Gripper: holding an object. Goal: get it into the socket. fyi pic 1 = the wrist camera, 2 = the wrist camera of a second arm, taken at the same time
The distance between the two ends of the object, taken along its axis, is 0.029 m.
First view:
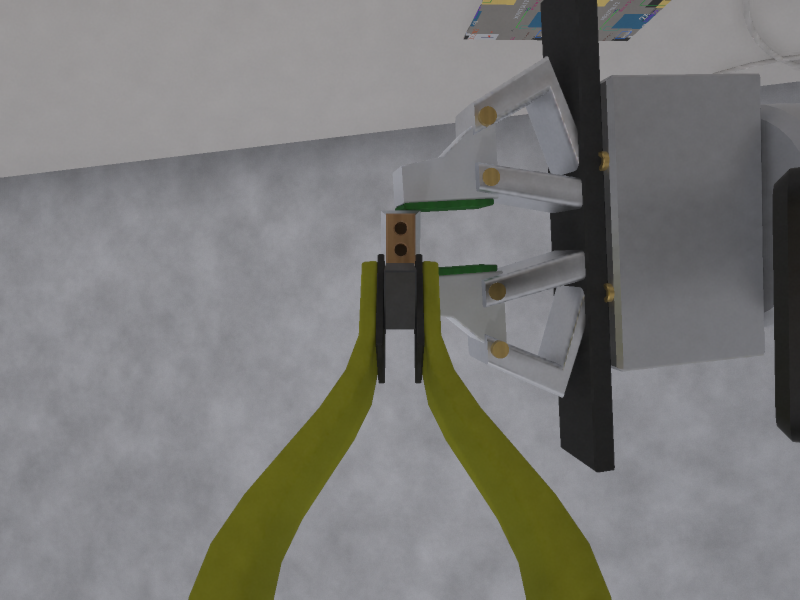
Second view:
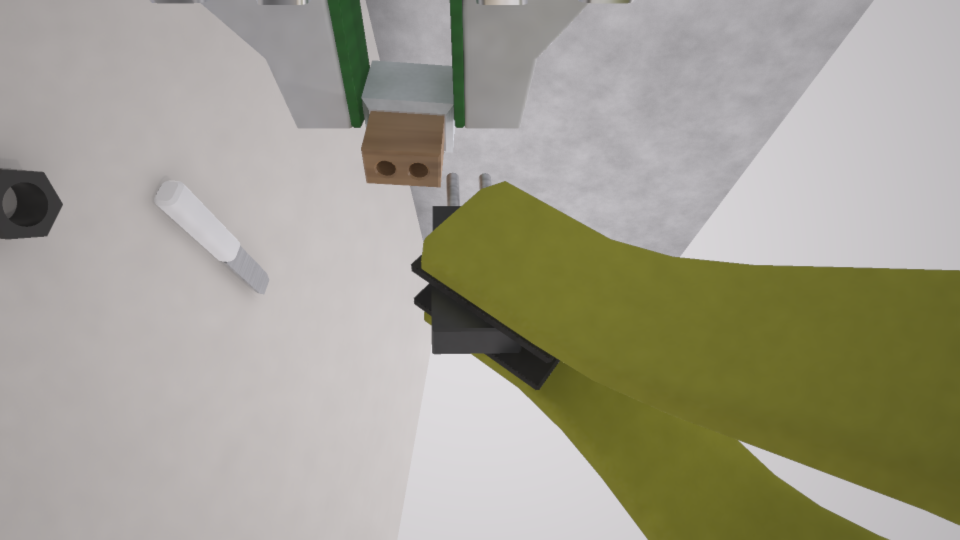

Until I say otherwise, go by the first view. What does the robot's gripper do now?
Tilt the object's tail end 3.8° up in the image, pivoting on its tip. Shift the object 1.05 cm up in the image. Then guide it straight in.
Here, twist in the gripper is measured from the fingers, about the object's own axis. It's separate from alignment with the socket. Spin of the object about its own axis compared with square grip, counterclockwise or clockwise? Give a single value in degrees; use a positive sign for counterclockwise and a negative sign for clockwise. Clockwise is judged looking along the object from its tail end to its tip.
0.0
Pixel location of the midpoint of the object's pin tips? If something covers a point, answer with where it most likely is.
[399, 283]
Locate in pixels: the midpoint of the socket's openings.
[400, 238]
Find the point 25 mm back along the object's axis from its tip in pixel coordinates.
[400, 297]
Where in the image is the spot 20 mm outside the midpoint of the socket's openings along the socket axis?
[401, 235]
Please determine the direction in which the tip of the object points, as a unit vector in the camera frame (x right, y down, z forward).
[-0.01, -0.14, 0.99]
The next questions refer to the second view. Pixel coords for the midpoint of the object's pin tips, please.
[468, 177]
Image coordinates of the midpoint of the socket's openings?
[402, 170]
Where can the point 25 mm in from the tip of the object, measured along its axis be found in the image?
[476, 312]
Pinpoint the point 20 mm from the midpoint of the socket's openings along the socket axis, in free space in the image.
[384, 272]
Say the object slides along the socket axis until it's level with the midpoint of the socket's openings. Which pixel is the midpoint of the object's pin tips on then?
[468, 176]
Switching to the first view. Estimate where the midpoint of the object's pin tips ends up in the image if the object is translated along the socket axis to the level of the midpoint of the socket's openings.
[399, 283]
